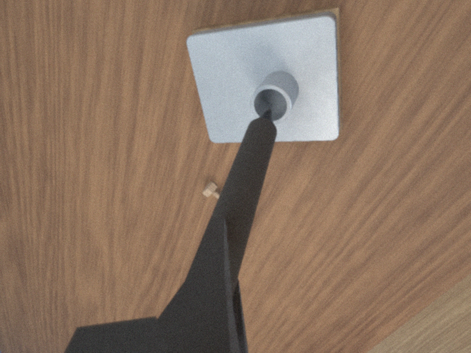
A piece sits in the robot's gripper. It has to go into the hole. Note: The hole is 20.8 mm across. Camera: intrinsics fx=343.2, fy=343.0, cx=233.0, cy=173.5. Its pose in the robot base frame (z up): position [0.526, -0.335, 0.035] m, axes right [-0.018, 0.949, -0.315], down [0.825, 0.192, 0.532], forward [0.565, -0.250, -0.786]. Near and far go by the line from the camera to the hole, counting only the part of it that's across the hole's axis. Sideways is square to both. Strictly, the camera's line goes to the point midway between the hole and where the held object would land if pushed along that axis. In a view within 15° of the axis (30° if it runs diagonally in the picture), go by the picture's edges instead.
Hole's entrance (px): (270, 105)
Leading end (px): (269, 109)
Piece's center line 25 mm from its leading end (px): (262, 130)
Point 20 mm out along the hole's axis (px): (262, 118)
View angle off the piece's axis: 29°
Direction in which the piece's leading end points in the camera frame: [0.24, -0.61, 0.76]
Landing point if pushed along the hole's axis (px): (270, 108)
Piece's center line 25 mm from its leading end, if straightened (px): (259, 126)
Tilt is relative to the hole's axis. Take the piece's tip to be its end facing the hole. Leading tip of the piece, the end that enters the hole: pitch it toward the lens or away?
Away
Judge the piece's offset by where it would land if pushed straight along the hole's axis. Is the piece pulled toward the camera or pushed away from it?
pushed
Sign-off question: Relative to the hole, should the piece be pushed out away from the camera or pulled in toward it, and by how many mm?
In toward the camera, 1.8 mm
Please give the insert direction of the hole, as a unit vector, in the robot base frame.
[0.00, 0.00, -1.00]
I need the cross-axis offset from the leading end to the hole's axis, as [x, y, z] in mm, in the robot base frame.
[-2.0, -0.1, 0.0]
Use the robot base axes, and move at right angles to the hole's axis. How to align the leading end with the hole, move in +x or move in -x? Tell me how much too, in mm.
2.0 mm -x
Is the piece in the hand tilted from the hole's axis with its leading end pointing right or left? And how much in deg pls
6° left
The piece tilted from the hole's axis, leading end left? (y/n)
Yes
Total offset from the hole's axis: 2.0 mm
